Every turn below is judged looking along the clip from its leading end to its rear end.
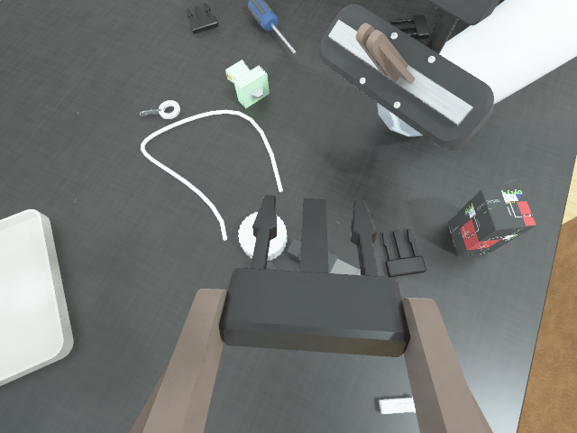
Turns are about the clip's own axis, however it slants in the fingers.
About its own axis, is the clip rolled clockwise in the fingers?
no
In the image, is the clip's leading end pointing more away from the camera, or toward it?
away
